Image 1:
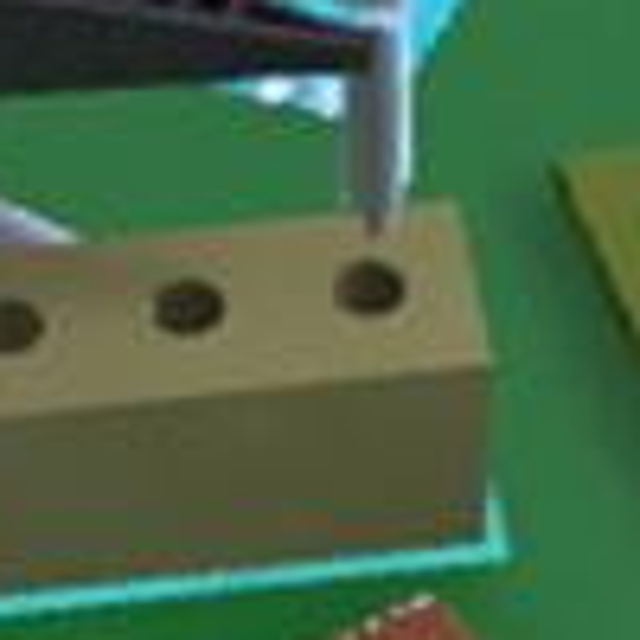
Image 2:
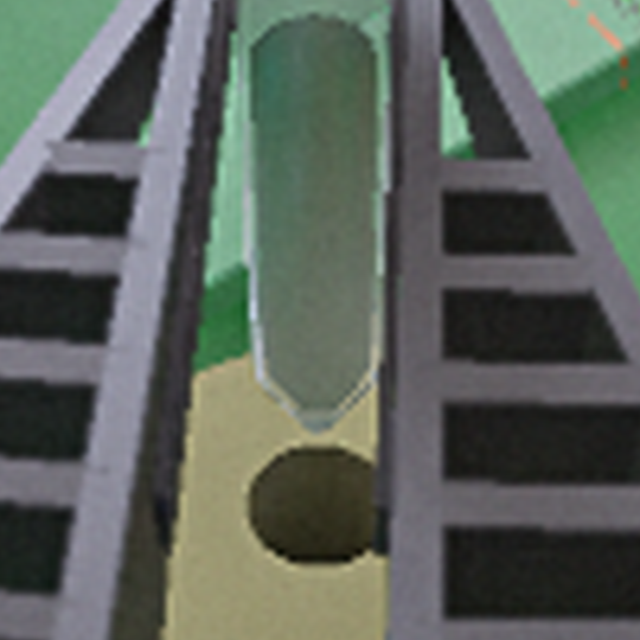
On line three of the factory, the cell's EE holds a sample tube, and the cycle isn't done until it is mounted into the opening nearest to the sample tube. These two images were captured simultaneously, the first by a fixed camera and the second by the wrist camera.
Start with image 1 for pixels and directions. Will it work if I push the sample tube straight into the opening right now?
Yes. It's lined up and straight, so push it straight in.
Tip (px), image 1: [373, 237]
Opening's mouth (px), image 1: [368, 288]
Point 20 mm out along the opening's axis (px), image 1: [368, 191]
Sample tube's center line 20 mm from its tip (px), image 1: [373, 137]
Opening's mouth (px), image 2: [319, 505]
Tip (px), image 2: [318, 421]
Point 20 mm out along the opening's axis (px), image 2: [318, 360]
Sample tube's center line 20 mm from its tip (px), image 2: [316, 253]
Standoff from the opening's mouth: 11 mm
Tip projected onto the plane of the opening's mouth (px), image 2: [319, 496]
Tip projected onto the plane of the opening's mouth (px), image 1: [373, 289]
